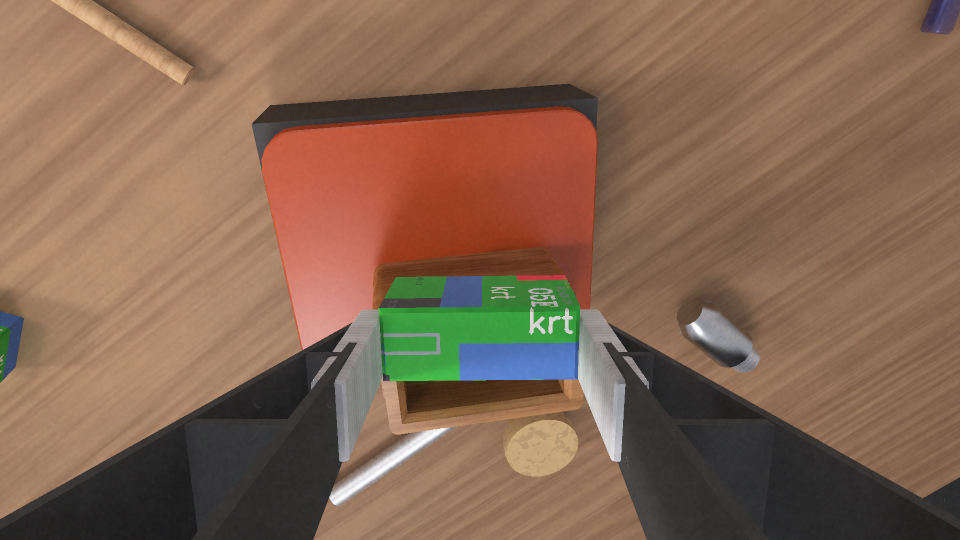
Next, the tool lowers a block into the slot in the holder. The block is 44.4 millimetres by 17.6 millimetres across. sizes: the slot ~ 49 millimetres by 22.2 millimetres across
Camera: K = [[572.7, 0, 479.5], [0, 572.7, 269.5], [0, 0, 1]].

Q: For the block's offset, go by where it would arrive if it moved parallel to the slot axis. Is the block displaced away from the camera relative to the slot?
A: No
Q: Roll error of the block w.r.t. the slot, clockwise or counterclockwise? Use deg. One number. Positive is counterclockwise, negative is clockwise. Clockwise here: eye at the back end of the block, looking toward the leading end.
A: -3
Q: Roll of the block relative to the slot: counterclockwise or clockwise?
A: clockwise
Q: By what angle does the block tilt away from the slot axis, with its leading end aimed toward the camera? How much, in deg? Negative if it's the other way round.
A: -13
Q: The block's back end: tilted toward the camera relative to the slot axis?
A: yes
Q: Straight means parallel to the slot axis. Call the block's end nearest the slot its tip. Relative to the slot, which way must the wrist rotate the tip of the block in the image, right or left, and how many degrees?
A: Left, 6 degrees
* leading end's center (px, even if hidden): (480, 306)
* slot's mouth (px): (486, 378)
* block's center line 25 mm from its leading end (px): (479, 342)
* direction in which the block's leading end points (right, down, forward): [0.01, -0.26, 0.97]
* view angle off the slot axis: 38 degrees
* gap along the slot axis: 5.0 mm
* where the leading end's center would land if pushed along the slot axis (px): (477, 297)
